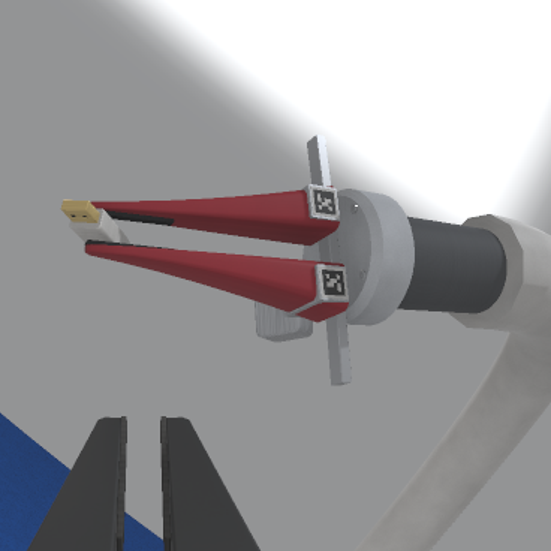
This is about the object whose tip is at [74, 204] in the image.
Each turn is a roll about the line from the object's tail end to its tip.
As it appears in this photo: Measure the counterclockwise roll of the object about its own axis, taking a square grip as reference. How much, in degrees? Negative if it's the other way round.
-11
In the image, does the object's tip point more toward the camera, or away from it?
toward
